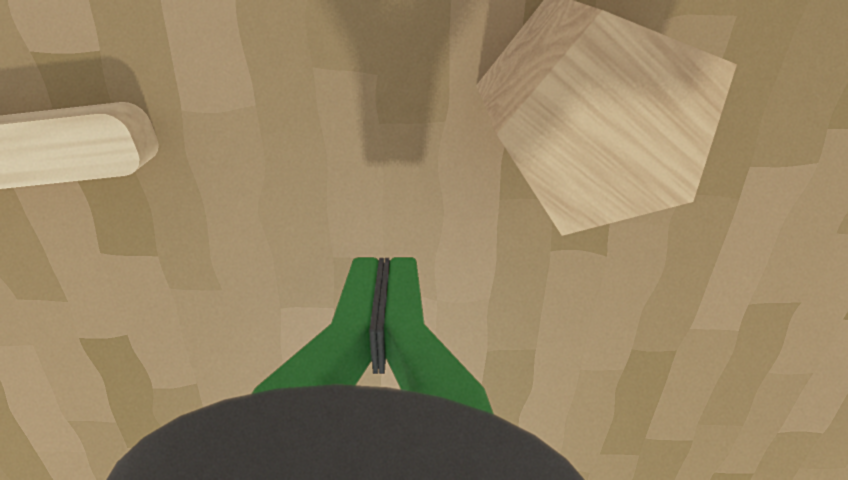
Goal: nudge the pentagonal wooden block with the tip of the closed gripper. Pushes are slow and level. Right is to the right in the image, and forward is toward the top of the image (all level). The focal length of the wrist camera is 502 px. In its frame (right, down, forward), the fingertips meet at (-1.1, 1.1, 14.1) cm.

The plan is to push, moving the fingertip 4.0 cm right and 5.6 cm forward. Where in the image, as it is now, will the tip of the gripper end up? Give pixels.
(552, 72)

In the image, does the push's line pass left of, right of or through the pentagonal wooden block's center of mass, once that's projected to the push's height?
Left of it

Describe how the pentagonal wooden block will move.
It slides, and turns clockwise by about 40° (seen from above).

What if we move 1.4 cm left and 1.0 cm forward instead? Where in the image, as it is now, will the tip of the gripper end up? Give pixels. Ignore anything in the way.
(334, 247)

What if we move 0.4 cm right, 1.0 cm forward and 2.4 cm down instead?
(402, 209)
